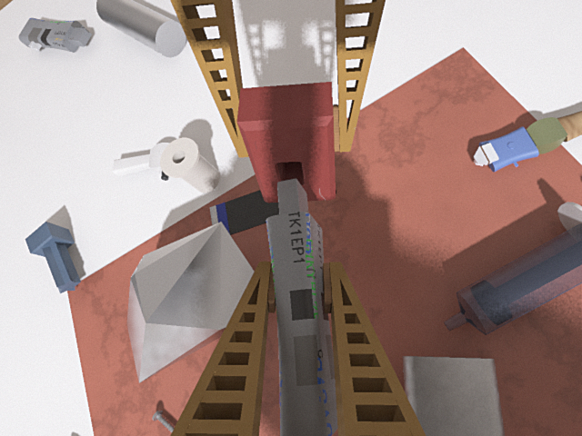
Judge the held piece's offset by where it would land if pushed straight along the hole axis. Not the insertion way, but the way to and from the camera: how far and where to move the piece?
6.3 mm farther from the camera

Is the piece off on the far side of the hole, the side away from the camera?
No

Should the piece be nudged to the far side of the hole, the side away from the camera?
Yes

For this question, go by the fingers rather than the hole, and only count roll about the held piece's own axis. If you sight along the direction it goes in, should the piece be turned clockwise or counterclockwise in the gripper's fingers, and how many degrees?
Clockwise, 15.3 degrees

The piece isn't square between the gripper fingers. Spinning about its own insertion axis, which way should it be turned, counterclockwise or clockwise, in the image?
clockwise

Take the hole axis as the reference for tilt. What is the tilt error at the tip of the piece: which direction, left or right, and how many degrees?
Left, 5.8°

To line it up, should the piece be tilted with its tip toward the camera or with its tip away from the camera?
Tilt it 9.3° with its tip away from the camera.

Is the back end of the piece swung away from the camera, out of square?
Yes

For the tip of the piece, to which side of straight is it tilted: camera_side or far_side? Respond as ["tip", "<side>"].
["tip", "camera_side"]

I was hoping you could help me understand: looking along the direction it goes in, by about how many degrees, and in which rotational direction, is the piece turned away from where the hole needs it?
10.0° counterclockwise

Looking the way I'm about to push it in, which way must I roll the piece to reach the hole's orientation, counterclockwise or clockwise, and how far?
Clockwise, 10.0°.
